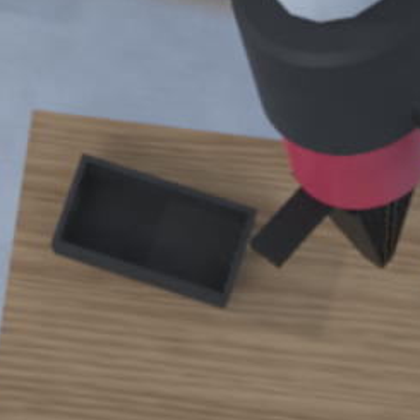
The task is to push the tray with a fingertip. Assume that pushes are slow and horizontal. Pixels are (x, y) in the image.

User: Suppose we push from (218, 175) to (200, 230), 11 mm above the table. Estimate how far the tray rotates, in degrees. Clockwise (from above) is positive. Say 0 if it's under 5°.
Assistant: 20

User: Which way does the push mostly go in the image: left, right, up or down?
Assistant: down
